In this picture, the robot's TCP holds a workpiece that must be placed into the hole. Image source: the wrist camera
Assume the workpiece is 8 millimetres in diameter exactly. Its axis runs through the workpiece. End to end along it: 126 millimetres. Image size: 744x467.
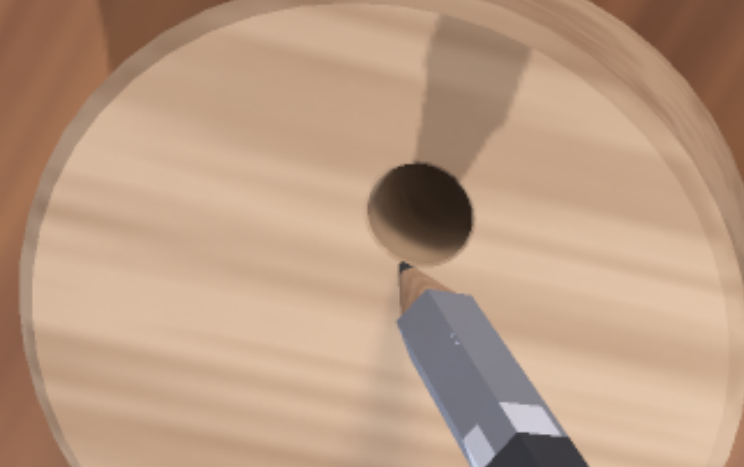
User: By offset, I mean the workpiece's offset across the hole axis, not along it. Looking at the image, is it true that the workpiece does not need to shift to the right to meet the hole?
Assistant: No
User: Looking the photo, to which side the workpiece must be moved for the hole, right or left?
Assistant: Right
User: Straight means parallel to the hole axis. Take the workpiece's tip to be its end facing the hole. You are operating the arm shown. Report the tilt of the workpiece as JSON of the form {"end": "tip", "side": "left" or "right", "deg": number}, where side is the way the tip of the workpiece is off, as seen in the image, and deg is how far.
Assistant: {"end": "tip", "side": "left", "deg": 23}
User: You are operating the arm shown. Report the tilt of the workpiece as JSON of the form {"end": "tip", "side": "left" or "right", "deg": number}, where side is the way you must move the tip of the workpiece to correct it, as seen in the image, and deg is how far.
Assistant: {"end": "tip", "side": "right", "deg": 23}
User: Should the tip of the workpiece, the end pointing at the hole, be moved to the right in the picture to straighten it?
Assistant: Yes
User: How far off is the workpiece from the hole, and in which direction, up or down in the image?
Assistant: 5.0 mm down
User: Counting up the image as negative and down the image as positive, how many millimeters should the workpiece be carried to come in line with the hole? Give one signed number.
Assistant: -5.0 mm
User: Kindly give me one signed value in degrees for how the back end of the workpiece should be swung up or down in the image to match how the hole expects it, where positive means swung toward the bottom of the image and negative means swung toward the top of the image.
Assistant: -7°
